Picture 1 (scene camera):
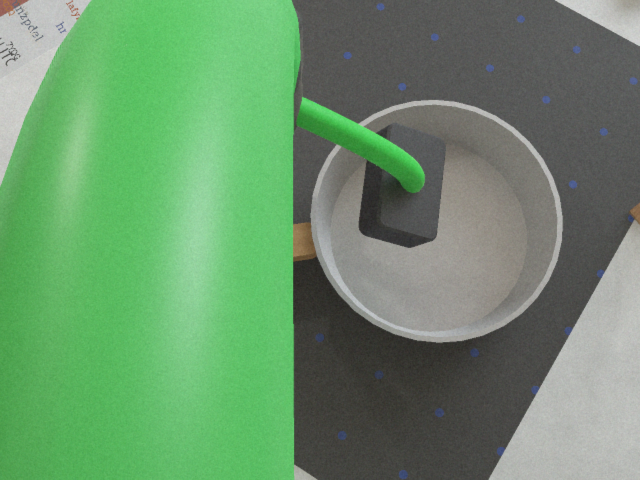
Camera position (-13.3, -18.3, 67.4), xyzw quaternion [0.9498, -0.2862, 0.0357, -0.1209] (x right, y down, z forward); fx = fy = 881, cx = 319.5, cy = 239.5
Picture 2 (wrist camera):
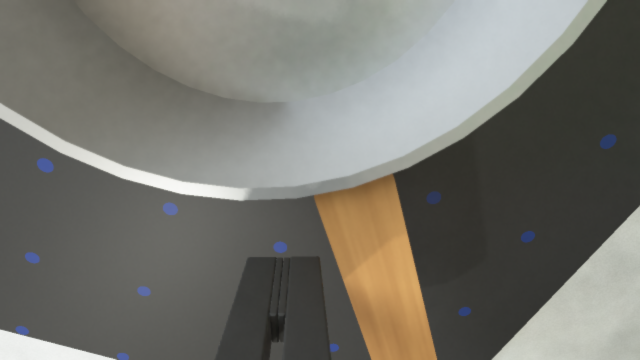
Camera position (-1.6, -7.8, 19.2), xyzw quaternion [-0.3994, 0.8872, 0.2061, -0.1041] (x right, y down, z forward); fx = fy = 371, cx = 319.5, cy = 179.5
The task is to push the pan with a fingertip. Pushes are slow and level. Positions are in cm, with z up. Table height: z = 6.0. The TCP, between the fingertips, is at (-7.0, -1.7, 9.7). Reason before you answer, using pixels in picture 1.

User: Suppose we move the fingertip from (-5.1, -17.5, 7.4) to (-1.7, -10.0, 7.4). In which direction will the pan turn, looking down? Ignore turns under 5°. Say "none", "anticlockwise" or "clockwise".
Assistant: Center of mass: (422, 230)
Path: (416, 387) to (394, 269)
Looking along the push, its line passes 2.4 cm left of the center of mass.
Pushing on the left turns it clockwise.
Answer: clockwise
